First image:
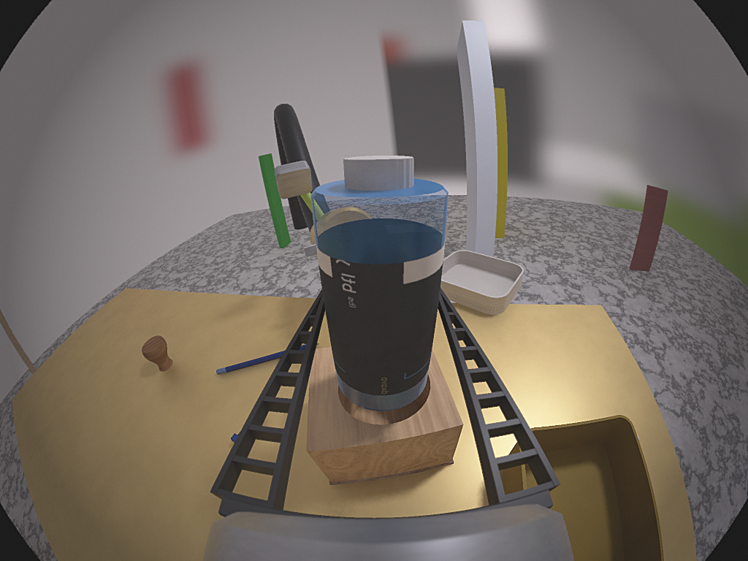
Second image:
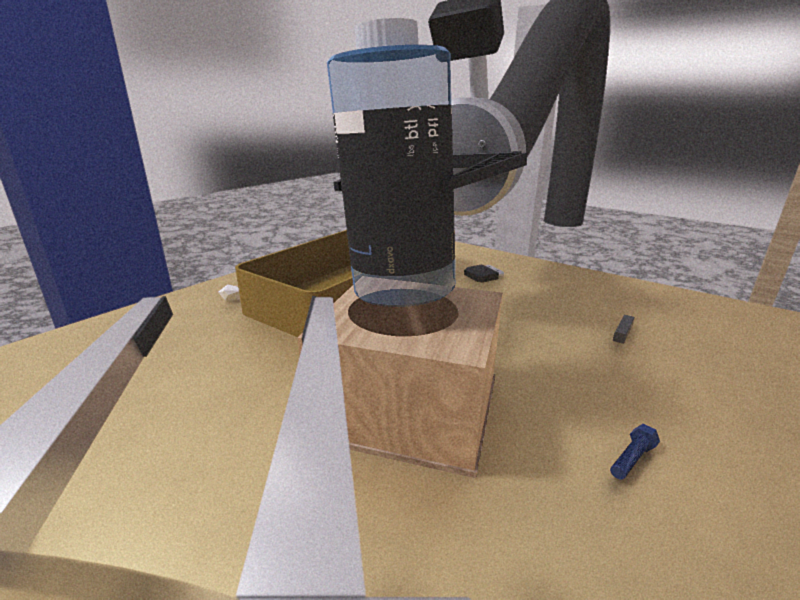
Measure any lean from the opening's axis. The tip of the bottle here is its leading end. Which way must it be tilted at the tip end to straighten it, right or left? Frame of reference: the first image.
right

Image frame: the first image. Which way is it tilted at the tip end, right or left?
left

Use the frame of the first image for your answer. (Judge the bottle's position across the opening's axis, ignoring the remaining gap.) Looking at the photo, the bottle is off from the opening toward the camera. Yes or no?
Yes

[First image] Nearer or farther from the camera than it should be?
nearer

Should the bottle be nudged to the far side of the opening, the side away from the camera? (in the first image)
Yes
